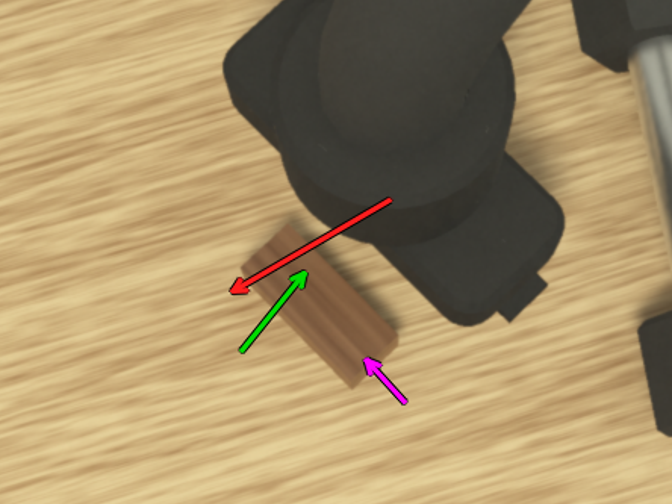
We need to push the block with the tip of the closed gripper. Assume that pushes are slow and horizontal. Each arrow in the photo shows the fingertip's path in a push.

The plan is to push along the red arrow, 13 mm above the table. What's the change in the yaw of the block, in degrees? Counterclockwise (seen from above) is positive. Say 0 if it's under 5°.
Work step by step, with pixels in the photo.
The push goes from [389, 200] to [232, 291].
In the photo, it goes mostly left.
The center of mass is at [320, 307].
The push's line passes above the center of mass.
Pushing left, above the center of mass, turns it counterclockwise.
Answer: 56
